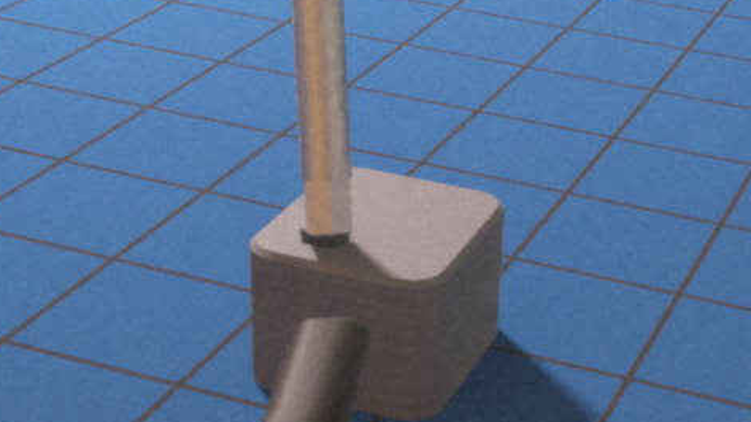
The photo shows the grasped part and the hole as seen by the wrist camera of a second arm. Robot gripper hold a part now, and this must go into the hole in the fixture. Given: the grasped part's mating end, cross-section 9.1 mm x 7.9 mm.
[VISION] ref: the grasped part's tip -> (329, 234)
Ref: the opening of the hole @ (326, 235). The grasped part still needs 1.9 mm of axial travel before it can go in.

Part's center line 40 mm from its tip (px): (317, 8)
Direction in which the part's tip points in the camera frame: [0.03, 0.99, 0.11]
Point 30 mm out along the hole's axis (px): (327, 80)
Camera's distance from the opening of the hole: 29.9 cm
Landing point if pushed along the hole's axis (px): (329, 243)

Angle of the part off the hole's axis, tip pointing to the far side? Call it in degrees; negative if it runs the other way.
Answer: -20

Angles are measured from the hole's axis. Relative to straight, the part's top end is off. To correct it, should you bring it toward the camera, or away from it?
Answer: toward

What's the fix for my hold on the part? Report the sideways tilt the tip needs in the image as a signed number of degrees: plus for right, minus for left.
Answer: -3°

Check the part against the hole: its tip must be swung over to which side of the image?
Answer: Left

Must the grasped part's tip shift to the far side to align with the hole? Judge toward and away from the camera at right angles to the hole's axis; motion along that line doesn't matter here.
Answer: Yes

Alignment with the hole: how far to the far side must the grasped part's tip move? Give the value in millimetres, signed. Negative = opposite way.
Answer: 3.4
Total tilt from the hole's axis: 21°
